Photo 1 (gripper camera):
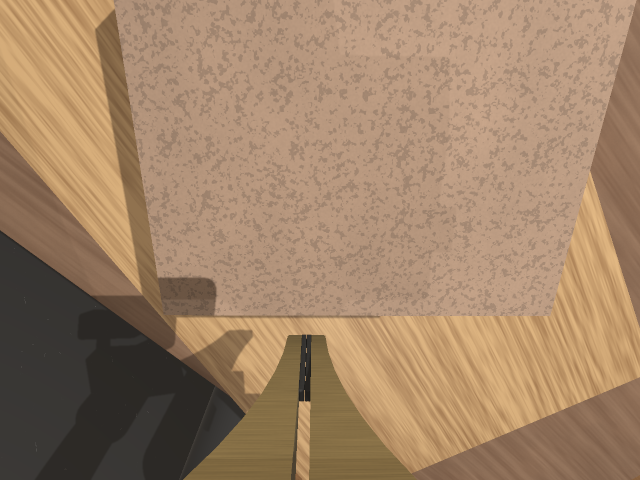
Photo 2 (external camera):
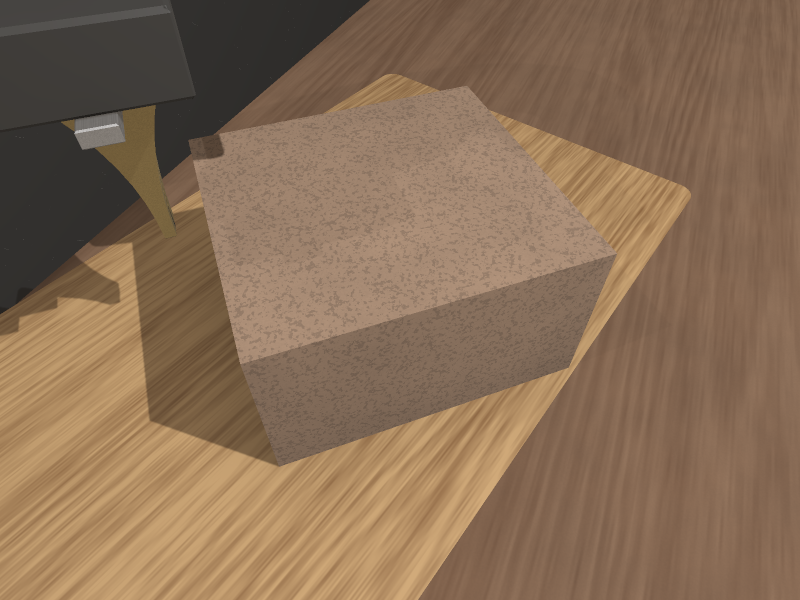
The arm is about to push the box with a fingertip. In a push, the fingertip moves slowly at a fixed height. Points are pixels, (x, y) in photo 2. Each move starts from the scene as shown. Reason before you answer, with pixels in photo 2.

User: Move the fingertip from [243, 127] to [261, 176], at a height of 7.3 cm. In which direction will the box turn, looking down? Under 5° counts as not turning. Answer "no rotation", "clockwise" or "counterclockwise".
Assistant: Center of mass: [382, 256]
Looking along the push, its line passes 4.8 cm right of the center of mass.
Pushing on the right turns it counterclockwise.
Answer: counterclockwise

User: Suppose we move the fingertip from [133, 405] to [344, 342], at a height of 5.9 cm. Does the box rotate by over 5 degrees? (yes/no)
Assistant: Center of mass: [382, 256]
Looking along the push, its line passes 5.8 cm right of the center of mass.
Pushing on the right turns it counterclockwise.
Answer: yes

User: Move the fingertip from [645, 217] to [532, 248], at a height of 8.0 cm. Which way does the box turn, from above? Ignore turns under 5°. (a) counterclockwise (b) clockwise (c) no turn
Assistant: Center of mass: [382, 256]
Looking along the push, its line passes 5.3 cm left of the center of mass.
Pushing on the left turns it clockwise.
Answer: b

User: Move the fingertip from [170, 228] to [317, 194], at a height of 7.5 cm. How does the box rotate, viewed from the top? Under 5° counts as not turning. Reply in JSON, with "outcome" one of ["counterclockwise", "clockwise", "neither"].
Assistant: Center of mass: [382, 256]
Looking along the push, its line passes 2.0 cm left of the center of mass.
Pushing on the left turns it clockwise.
Answer: {"outcome": "clockwise"}

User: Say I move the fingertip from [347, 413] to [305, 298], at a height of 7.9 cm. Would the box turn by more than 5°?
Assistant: Center of mass: [382, 256]
Looking along the push, its line passes 4.8 cm left of the center of mass.
Pushing on the left turns it clockwise.
Answer: Yes.
